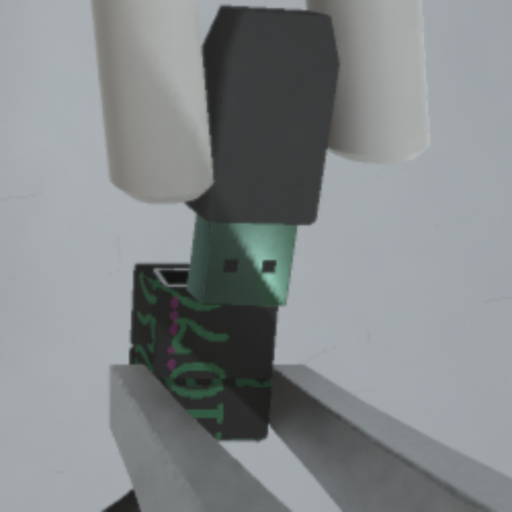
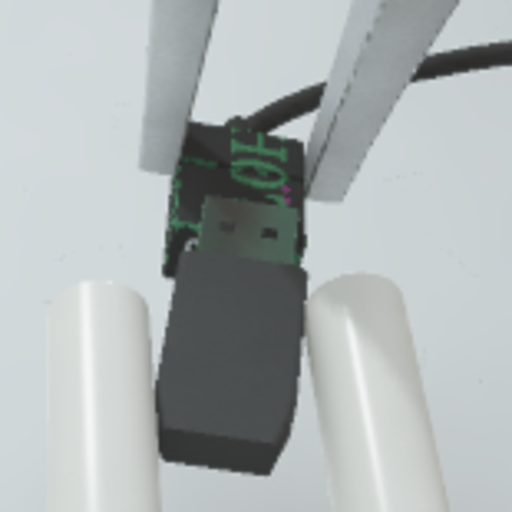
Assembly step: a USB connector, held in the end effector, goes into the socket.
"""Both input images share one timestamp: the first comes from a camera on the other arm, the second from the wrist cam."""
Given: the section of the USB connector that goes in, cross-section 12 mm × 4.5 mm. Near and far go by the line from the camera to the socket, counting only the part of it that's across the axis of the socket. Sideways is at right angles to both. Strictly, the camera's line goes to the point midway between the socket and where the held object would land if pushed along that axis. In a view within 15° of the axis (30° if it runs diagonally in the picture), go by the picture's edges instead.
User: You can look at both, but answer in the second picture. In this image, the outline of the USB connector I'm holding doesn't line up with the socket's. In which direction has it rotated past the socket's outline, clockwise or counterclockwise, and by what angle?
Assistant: Counterclockwise, 5°.
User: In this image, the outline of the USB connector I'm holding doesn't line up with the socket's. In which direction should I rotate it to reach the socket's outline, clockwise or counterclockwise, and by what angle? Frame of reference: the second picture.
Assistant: Clockwise, 5°.
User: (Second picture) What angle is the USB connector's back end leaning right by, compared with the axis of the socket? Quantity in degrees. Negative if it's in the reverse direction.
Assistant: -4
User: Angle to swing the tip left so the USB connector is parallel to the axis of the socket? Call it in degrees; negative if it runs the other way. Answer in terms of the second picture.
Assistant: 4
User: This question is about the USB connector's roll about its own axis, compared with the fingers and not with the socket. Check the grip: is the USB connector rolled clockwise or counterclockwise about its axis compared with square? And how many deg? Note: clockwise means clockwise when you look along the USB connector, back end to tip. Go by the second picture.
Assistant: 3 deg clockwise
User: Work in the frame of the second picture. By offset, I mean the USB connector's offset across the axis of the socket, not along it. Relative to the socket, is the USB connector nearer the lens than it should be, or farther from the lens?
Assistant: Nearer
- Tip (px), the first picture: (235,298)
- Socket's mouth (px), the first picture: (203,277)
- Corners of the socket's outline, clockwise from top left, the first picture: (157,270), (238,270), (252,285), (168,285)
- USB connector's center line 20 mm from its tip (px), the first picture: (254,156)
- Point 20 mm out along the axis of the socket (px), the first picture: (212,148)
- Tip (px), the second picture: (250,213)
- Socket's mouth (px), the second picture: (233,262)
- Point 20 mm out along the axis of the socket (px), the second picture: (228,371)
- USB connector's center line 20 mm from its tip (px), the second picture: (235,324)
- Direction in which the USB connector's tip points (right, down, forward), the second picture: [0.15, -0.70, 0.70]
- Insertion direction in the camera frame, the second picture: [0.08, -0.70, 0.71]
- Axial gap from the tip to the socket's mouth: 2.4 mm
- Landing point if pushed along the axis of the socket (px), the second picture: (250,201)
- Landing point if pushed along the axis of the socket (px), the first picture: (234,314)
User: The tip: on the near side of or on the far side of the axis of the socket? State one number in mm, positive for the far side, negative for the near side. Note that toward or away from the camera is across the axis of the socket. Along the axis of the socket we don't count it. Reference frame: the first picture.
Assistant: -10.0
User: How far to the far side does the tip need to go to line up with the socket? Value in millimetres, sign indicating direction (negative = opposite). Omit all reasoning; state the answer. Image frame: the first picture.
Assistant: 10.0
